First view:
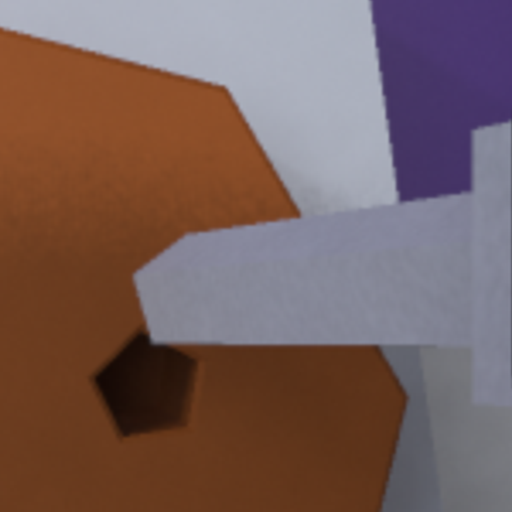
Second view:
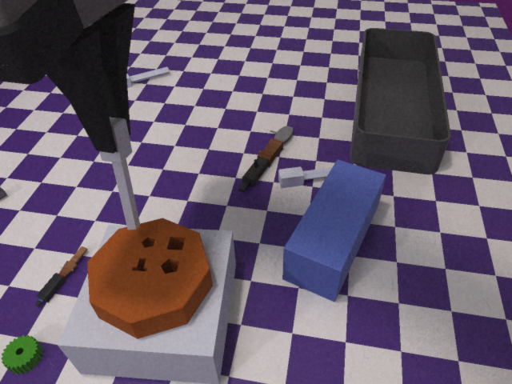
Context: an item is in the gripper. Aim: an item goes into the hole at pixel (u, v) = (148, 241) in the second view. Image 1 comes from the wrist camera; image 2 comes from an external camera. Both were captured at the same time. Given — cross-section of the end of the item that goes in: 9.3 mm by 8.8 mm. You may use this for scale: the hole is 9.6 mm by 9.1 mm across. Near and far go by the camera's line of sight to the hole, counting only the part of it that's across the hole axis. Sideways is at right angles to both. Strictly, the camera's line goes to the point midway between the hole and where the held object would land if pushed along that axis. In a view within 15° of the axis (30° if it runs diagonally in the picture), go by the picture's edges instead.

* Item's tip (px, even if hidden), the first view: (183, 295)
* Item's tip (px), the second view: (133, 226)
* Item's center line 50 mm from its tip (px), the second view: (118, 163)
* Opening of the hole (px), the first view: (149, 387)
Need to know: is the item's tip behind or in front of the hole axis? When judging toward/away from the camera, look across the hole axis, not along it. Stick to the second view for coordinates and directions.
Behind
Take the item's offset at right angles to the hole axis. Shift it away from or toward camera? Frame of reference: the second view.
Toward
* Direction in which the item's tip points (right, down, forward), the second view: [0.03, 0.84, 0.54]
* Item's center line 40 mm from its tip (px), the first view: (436, 279)
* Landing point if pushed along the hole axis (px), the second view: (137, 239)
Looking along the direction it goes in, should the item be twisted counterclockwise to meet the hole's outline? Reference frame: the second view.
Yes.
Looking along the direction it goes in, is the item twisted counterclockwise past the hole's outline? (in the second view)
No.
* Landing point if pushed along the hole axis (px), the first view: (158, 289)
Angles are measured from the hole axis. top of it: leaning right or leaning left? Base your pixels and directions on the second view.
right
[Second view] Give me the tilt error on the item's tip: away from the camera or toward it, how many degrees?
Toward the camera, 12.1°
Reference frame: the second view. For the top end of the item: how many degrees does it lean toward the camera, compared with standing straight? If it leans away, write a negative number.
-12.1°
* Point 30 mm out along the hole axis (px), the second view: (139, 214)
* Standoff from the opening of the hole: 13.7 mm
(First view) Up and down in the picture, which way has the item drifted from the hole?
Up
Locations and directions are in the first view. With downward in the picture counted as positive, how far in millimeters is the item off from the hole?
-8.7 mm
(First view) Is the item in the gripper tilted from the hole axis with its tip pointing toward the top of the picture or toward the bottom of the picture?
Down
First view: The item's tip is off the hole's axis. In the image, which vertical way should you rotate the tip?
Up
